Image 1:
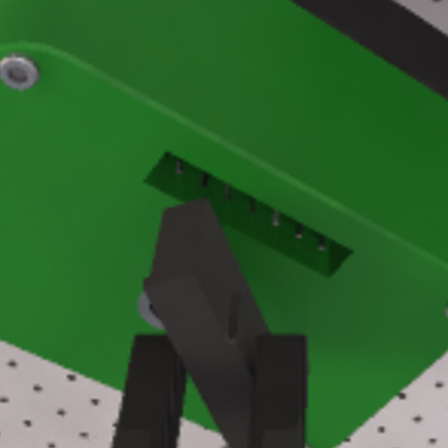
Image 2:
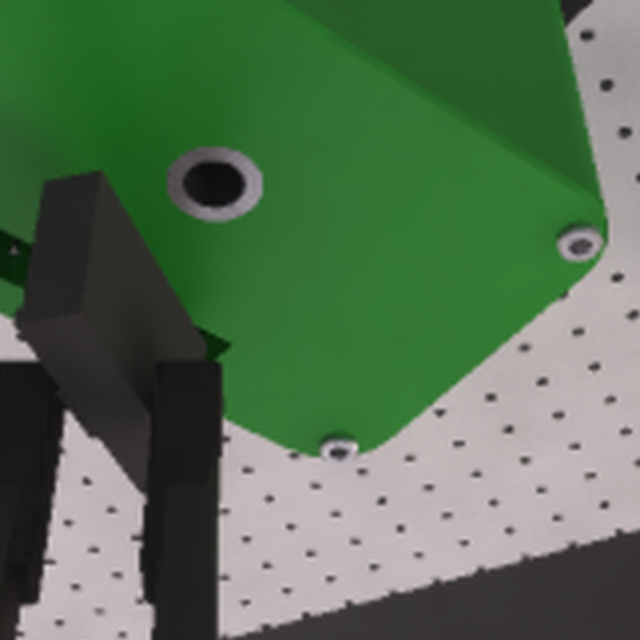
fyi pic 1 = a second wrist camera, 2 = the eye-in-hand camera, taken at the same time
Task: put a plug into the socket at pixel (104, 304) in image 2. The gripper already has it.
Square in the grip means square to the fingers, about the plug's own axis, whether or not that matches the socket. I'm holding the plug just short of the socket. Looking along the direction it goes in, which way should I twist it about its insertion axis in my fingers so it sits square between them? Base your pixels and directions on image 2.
Clockwise
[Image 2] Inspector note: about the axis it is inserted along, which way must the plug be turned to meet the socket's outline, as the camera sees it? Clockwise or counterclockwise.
counterclockwise
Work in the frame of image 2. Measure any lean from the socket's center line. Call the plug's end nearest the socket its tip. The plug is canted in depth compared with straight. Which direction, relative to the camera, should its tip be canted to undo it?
Away from the camera
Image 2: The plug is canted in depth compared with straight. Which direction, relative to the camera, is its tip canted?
Toward the camera
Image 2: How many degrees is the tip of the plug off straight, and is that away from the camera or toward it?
8°, toward the camera
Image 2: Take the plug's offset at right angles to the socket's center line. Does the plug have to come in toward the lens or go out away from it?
out
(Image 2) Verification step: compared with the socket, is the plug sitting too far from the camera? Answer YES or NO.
NO
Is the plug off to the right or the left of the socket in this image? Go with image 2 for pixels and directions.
The right
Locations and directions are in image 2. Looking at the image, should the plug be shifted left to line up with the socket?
Yes
